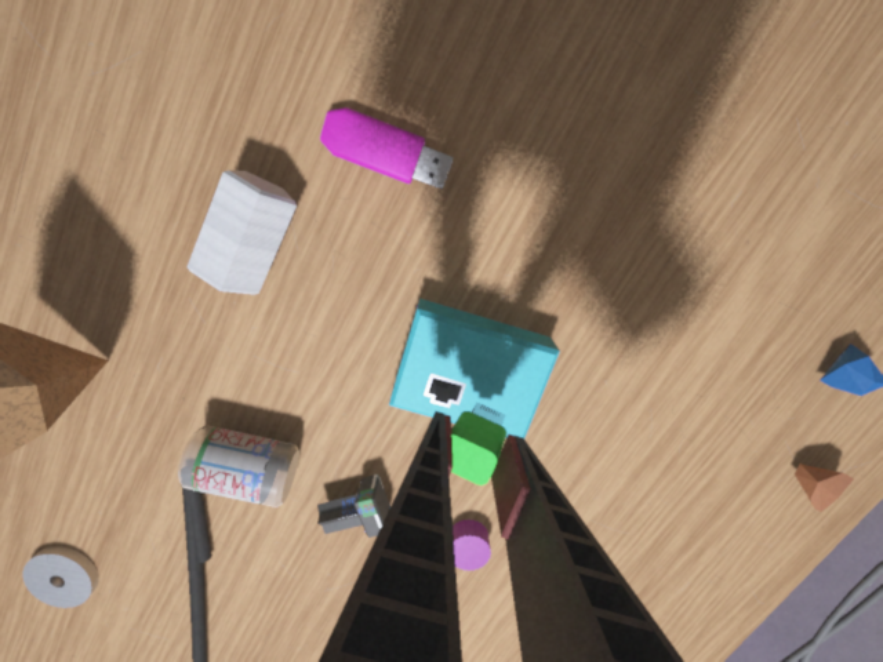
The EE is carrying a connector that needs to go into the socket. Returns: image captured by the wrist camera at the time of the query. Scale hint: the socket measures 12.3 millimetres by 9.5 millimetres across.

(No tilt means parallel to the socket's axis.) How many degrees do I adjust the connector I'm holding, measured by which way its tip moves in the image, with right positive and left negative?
-15.6°

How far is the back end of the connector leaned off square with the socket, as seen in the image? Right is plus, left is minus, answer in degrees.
-15.6°

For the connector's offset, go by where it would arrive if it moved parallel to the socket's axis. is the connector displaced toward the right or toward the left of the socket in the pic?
toward the right

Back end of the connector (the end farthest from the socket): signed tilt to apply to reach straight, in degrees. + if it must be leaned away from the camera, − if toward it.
5.0°

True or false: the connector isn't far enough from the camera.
False
